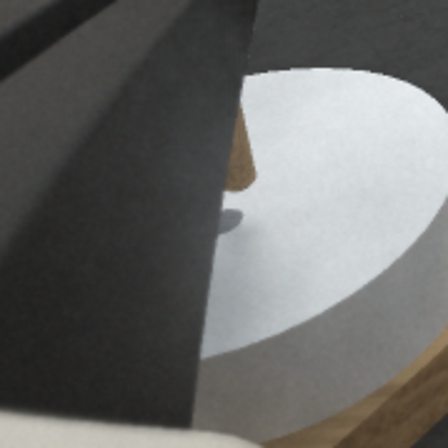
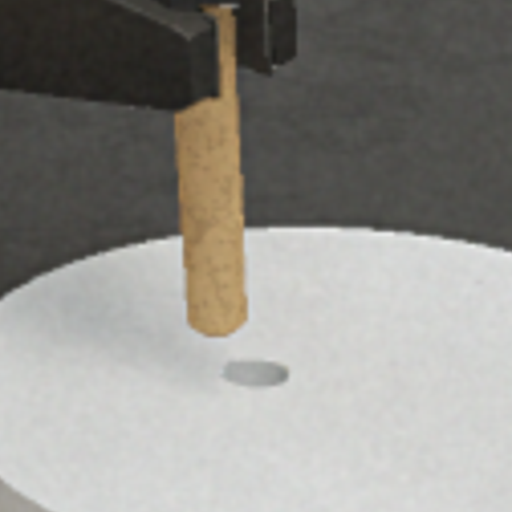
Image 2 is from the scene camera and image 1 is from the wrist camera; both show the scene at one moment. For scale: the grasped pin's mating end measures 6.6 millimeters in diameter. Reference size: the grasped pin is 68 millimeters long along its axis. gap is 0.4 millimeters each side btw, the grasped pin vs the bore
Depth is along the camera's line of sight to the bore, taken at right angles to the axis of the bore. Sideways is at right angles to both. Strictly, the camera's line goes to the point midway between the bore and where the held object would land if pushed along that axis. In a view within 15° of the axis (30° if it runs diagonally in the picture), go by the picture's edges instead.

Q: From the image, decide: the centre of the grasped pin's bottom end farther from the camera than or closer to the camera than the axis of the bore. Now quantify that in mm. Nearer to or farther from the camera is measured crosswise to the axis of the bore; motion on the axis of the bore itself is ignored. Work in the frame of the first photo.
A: closer, 3.0 mm

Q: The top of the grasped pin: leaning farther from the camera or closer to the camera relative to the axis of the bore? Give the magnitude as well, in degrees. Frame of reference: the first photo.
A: closer, 3°

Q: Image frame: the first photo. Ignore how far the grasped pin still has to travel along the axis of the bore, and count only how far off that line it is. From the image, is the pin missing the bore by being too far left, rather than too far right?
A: No

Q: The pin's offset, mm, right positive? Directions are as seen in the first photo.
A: 4.7 mm

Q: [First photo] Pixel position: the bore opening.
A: (220, 221)

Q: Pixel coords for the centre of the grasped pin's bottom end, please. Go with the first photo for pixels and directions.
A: (237, 184)

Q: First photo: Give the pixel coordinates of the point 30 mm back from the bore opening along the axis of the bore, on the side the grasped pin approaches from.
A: (159, 55)

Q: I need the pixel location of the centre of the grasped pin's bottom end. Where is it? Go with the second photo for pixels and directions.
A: (218, 327)

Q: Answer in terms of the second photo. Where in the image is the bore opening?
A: (255, 371)

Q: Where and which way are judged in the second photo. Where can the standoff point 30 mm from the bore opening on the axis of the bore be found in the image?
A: (267, 118)

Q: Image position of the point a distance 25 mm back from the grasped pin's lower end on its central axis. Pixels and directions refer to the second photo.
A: (206, 120)

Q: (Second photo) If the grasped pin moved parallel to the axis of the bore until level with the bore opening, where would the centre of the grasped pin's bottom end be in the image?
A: (215, 384)

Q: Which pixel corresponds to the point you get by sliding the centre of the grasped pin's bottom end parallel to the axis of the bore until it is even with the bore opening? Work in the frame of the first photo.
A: (250, 220)
